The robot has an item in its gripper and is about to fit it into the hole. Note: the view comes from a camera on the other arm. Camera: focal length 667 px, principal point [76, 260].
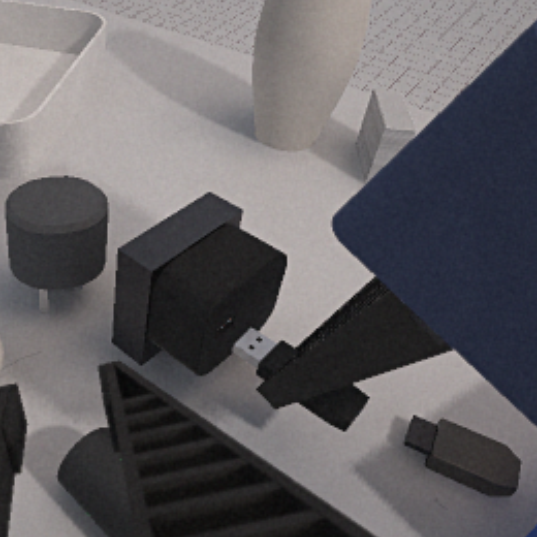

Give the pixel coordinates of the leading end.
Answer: [241, 339]
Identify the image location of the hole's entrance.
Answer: [225, 327]
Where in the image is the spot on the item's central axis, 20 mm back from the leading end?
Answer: [287, 368]
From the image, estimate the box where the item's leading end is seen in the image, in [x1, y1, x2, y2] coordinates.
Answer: [231, 326, 251, 351]
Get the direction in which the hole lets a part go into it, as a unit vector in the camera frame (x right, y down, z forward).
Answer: [-0.68, -0.49, 0.55]
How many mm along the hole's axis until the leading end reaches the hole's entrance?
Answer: 7.8 mm
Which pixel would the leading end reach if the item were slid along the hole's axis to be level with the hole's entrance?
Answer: [224, 327]
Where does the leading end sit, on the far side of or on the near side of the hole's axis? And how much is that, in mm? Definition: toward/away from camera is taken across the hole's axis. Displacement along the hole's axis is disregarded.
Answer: Unclear from this view: somewhere between 5.0 mm to the near side and 5.0 mm to the far side. I'd look again from closer, or from another side.
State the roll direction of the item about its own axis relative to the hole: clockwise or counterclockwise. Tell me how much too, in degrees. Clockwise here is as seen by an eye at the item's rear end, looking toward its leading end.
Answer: Can't tell exactly from this view: somewhere between 4 deg clockwise and 27 deg counterclockwise. I'd look again from closer, or from another side.
